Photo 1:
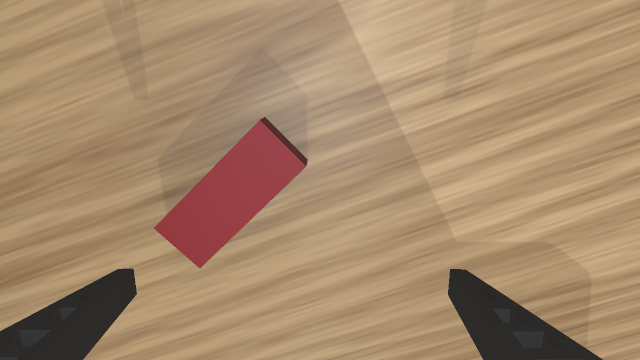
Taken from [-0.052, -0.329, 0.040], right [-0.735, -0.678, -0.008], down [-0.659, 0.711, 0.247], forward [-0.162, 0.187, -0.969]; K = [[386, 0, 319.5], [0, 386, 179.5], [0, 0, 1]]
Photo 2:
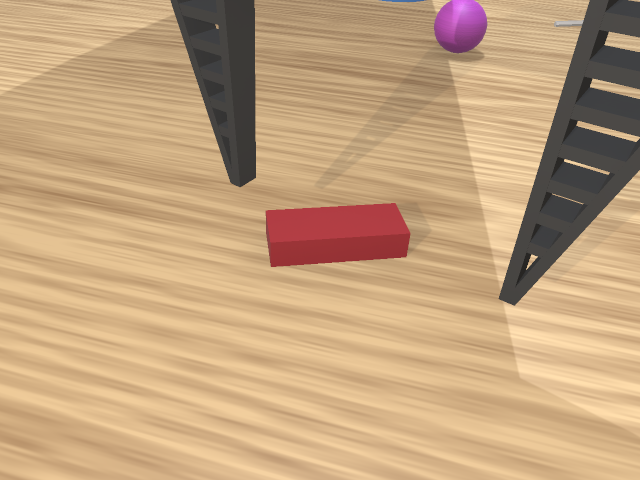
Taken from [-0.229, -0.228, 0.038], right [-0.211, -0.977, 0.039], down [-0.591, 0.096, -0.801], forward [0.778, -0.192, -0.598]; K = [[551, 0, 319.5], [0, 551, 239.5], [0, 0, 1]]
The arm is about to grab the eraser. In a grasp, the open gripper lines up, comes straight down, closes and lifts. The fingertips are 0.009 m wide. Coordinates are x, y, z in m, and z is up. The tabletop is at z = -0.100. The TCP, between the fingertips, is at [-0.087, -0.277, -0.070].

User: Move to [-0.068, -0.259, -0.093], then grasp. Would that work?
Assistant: No.

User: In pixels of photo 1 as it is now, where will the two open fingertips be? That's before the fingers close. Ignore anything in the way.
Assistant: [97, 250] and [360, 251]

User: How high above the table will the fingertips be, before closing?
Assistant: 0.007 m

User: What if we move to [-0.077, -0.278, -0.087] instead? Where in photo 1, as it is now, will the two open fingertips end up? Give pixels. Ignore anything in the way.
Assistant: [136, 238] and [415, 238]

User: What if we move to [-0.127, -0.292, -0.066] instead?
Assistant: [259, 335] and [574, 336]

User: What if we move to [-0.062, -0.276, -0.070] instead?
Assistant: [67, 233] and [391, 233]
